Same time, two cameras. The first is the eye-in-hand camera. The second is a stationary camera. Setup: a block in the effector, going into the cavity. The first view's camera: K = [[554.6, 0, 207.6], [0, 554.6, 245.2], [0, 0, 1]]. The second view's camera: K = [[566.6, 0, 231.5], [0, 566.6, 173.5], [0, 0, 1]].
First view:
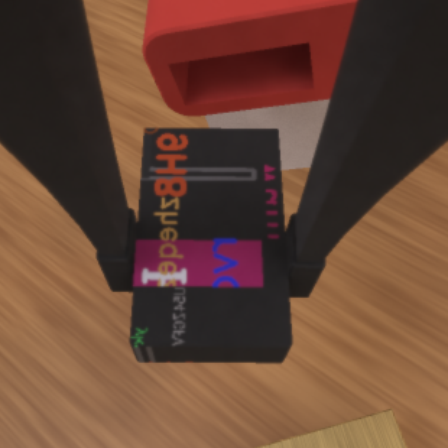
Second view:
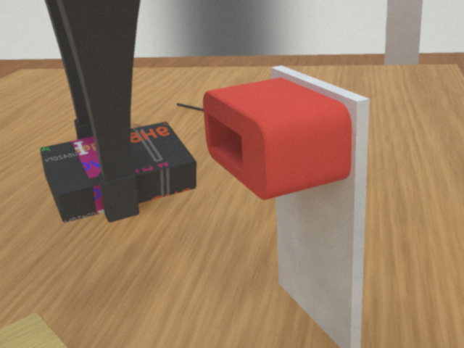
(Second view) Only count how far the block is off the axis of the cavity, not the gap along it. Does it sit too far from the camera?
Yes.

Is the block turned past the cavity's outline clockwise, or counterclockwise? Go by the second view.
clockwise

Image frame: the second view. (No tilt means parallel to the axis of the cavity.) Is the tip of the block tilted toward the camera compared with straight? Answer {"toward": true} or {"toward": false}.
{"toward": false}

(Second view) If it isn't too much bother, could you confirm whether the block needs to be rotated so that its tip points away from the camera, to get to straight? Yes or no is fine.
No

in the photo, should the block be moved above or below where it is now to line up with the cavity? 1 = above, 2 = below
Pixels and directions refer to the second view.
1
